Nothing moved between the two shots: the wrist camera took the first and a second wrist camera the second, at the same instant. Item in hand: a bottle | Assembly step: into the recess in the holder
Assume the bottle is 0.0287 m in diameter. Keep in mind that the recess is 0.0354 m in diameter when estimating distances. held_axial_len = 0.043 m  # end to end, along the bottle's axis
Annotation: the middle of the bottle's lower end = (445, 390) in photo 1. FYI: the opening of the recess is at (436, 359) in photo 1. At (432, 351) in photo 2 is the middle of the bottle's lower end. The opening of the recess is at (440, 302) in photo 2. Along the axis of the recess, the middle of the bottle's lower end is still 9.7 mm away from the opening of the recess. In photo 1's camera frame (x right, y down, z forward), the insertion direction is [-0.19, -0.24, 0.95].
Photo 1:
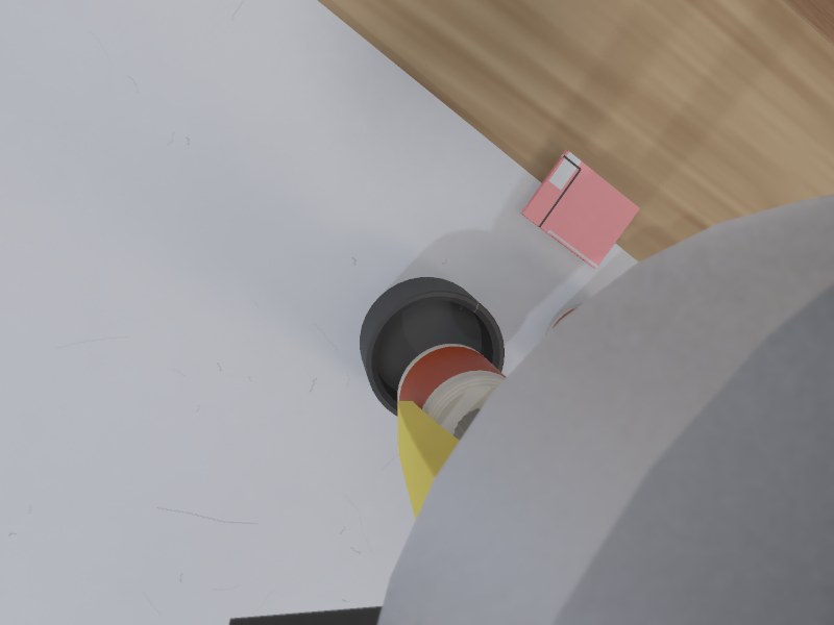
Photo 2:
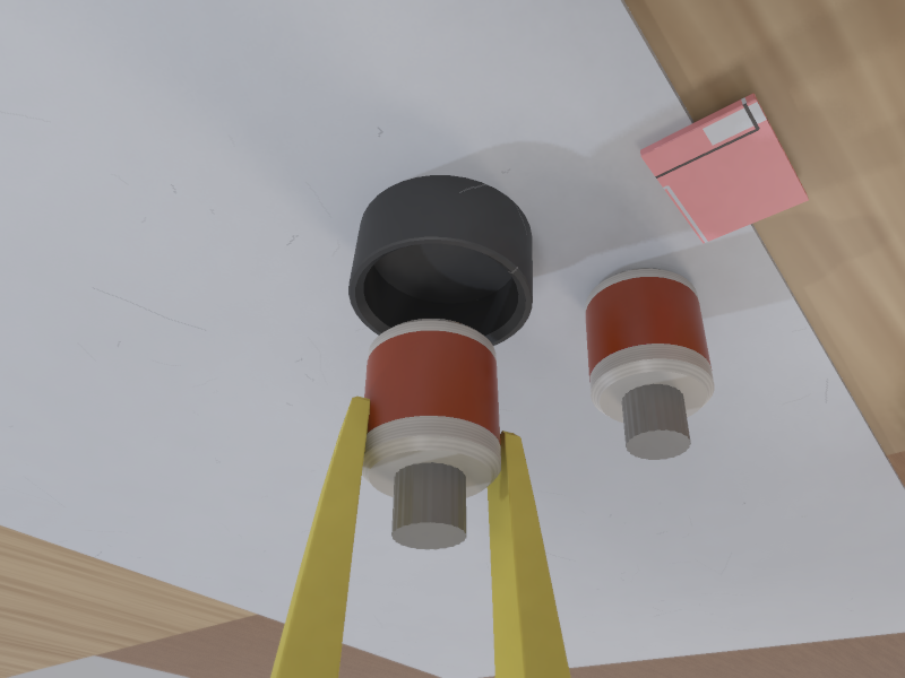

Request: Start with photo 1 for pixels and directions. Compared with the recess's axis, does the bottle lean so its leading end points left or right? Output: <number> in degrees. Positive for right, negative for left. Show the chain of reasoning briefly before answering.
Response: Leading end at (445, 390)
20 mm back along its center line: (467, 417)
If it were straight, that would be at (462, 418)
The difference has a component of 4.7 px right
At about 3.81 px/mm, that's 4.7 / 3.81 = 1.2 mm
Its back end leans asin(1.2 / 20) = 3° that way, so its leading end points left
Answer: -3
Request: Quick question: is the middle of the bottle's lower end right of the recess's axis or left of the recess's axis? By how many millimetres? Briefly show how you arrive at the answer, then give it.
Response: Leading end at (445, 390), recess at (436, 359)
Gap along the axis ≈ 9.7 mm
Pushed straight in, it lands at (438, 378)
Its miss has a component of 1.2 px right
Scale that way ≈ 3.31 px/mm
Offset = 1.2 / 3.31 = 0.4 mm
Answer: 0.4 mm right
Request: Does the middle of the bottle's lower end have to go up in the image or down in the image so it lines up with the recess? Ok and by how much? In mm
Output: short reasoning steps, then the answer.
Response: Leading end at (445, 390), recess at (436, 359)
Gap along the axis ≈ 9.7 mm
Pushed straight in, it lands at (438, 378)
Its miss has a component of 18.3 px down in the image
Scale that way ≈ 3.19 px/mm
Offset = 18.3 / 3.19 = 5.7 mm
Answer: 5.7 mm up
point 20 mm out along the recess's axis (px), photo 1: (452, 384)
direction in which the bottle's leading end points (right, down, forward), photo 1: [-0.25, -0.23, 0.94]
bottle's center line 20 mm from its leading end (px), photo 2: (431, 430)
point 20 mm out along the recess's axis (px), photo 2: (433, 376)
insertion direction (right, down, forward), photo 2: [0.05, -0.80, 0.60]
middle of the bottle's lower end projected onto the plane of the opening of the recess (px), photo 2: (435, 317)
